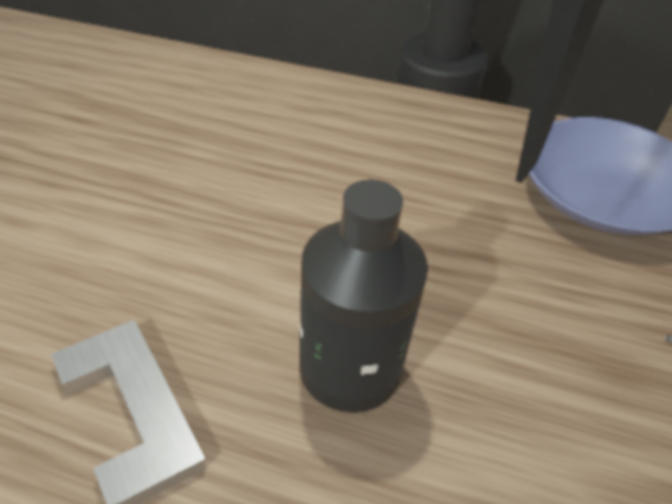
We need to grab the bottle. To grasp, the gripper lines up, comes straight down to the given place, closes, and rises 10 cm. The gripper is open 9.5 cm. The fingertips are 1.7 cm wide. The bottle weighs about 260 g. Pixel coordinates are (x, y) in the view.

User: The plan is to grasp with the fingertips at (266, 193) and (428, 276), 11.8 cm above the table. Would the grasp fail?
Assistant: No
